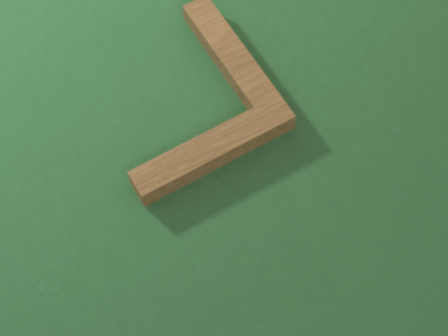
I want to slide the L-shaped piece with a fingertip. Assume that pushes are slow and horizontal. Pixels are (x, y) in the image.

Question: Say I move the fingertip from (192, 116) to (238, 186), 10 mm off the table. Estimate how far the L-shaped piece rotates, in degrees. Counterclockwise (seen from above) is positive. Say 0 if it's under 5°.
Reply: 19
